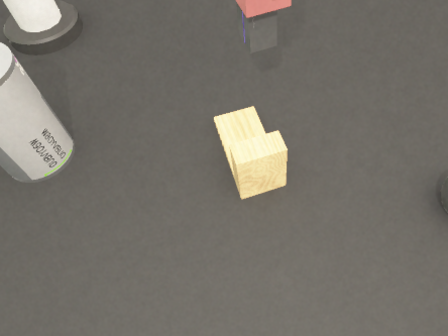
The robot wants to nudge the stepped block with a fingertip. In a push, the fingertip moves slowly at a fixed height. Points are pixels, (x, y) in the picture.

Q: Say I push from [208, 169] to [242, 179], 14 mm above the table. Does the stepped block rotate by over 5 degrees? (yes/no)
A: yes
